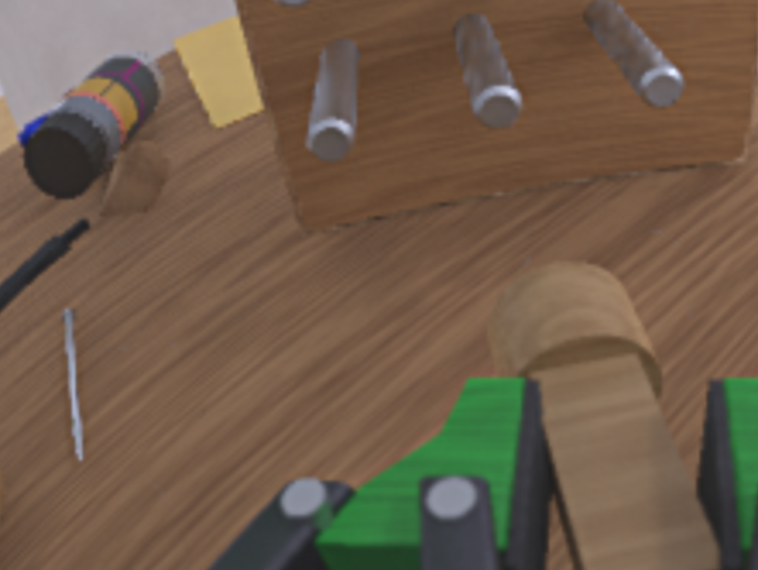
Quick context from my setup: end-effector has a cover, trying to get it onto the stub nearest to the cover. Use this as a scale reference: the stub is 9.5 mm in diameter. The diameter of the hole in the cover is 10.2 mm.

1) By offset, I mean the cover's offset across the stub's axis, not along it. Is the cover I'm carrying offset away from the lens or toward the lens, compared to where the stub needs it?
It's offset away from the lens.

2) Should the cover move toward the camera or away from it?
toward

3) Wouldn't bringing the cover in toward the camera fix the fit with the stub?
Yes

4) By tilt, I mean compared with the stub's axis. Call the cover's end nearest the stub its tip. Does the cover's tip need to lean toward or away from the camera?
It needs to lean toward the camera.
